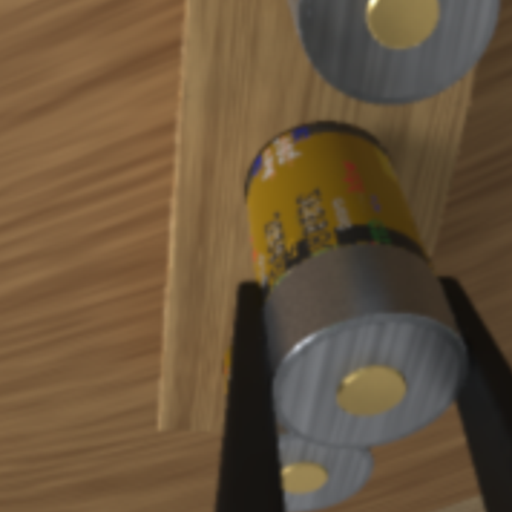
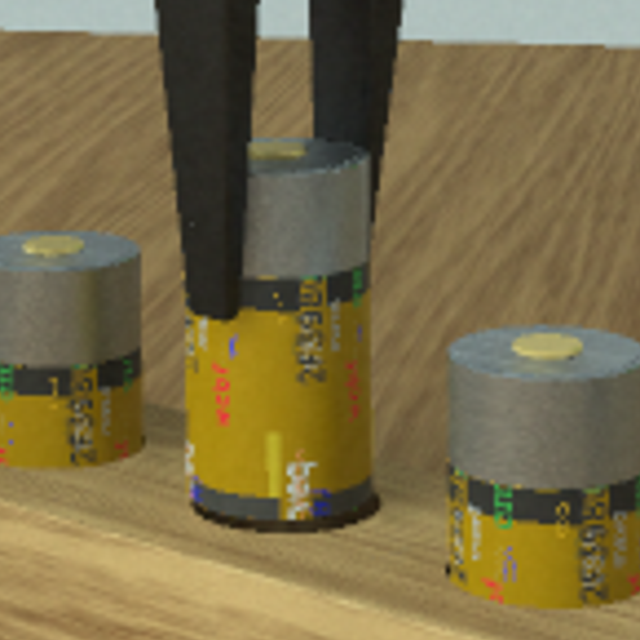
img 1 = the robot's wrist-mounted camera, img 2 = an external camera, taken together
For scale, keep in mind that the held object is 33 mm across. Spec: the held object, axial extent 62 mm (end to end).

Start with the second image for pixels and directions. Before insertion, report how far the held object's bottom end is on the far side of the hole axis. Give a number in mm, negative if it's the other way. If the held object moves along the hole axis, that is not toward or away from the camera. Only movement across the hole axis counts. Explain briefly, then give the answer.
The second image: tip at (280, 492), hole at (285, 502)
The first image: tip at (320, 187), hole at (320, 186)
Let g be the gap along the axis, d the offset away from the second image's camera, and s the offset to the right in the second image
s ≈ -1.0 mm
In the second image it looks 1.7 mm out along the axis: 0.95 g + 0.31 d = 1.7
In the first image it looks 0.0 mm across the axis (right is positive): 0.94 d + 0.34 s = 0.0
Solving: g = 1.7 mm, d = 0.4 mm
=> 0.4
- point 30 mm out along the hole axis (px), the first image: (341, 270)
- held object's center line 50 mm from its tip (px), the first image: (359, 343)
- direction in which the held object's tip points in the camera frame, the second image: [0.02, 0.99, 0.10]
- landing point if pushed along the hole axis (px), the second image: (280, 501)
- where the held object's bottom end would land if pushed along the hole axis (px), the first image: (319, 183)
